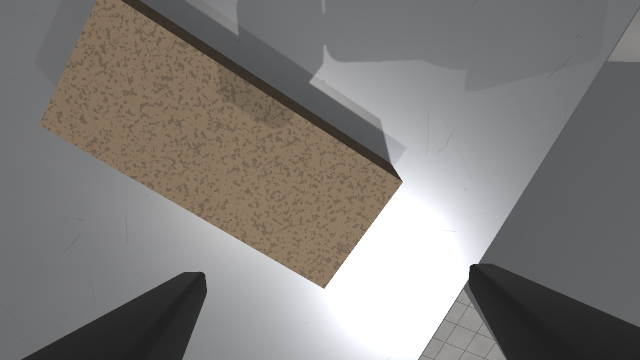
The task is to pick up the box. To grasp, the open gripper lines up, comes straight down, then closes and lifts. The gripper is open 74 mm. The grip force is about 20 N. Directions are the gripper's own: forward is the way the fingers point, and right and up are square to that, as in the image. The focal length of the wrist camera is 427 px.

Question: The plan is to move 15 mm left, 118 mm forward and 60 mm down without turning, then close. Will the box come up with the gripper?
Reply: No.

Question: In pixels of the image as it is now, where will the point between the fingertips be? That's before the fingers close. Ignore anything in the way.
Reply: (305, 268)

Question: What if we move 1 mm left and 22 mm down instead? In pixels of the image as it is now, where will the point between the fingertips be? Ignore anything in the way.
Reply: (334, 344)

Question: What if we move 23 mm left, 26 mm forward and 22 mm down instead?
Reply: (271, 297)

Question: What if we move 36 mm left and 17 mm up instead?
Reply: (204, 228)

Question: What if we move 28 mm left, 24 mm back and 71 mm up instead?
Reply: (180, 3)

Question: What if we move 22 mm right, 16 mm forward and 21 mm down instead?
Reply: (403, 310)
